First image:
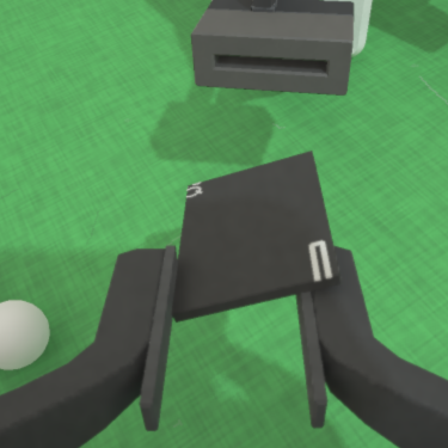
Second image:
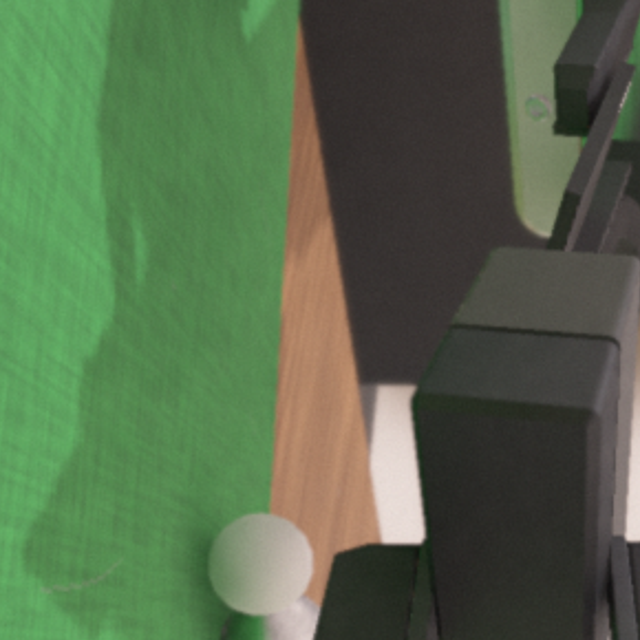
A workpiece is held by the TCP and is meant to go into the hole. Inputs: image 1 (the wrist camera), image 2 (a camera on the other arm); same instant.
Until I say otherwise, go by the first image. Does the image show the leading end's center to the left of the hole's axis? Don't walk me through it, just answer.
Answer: no
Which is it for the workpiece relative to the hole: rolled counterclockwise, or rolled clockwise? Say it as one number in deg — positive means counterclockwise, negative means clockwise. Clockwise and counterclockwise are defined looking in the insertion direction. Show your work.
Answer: Across its leading end, its midline runs from (189, 189) to (313, 154)
Matched to the hole, that would run from (185, 173) to (314, 171)
So it's rolled about 17° counterclockwise
Final answer: 17
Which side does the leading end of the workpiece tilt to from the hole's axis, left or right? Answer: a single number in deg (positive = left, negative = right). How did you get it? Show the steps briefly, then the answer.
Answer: Leading end at (250, 172)
30 mm back along its center line: (254, 289)
If it were straight, that would be at (216, 296)
The difference has a component of 33.6 px right
At about 7.09 px/mm, that's 33.6 / 7.09 = 4.7 mm
Its tail end leans asin(4.7 / 30) = 9° that way, so its leading end points left
Final answer: 9
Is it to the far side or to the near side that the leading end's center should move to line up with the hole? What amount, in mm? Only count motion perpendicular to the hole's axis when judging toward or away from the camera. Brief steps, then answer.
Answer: The first image: leading end at (250, 172), hole at (269, 65)
The second image: leading end at (546, 278), hole at (564, 424)
Let g be the gap along the axis, d the offset away from the first image's camera, and s the offset to the right in the first image
s ≈ 2.2 mm
In the first image it looks 19.1 mm out along the axis: 0.44 g + 0.9 d - 0.02 s = 19.1
In the second image it looks 15.8 mm out along the axis: 0.58 g - 0.38 d + 0.72 s = 15.8
Solving: g = 29.1 mm, d = 7.0 mm
Final answer: 7.0 mm to the near side
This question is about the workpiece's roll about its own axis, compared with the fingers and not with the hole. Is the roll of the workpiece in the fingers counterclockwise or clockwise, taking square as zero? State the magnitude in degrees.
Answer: 17° counterclockwise
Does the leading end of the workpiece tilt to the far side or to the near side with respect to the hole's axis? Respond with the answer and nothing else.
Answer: far side
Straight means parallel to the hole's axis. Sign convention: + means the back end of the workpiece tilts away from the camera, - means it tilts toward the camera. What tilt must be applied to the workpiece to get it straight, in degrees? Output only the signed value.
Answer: +6
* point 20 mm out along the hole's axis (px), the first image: (255, 111)
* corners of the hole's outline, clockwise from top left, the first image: (213, 56), (327, 62), (326, 74), (214, 67)
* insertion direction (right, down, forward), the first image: [0.16, -0.66, 0.73]
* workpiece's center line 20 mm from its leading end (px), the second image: (583, 188)
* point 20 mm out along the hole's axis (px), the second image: (596, 323)
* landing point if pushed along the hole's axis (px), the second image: (488, 413)
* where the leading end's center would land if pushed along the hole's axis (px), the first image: (270, 96)
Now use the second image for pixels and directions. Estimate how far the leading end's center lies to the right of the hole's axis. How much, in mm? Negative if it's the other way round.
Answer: -7.1
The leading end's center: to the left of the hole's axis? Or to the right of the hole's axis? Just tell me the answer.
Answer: left
